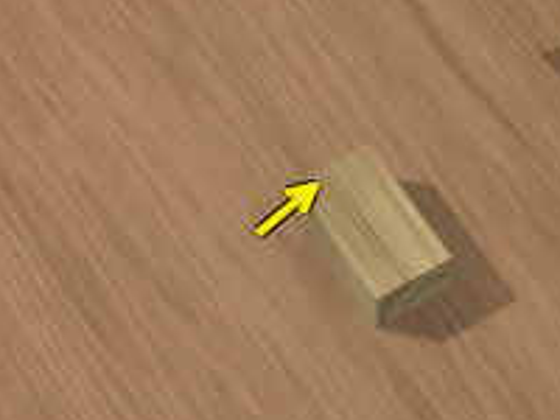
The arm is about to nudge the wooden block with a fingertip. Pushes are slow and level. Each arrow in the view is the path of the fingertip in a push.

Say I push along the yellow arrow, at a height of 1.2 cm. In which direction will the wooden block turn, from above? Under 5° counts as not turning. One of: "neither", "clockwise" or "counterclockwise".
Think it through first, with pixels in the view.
The push goes from (259, 231) to (313, 187).
In the view, it goes mostly right.
The center of mass is at (373, 235).
The push's line passes above the center of mass.
Pushing right, above the center of mass, turns it clockwise.
Answer: clockwise
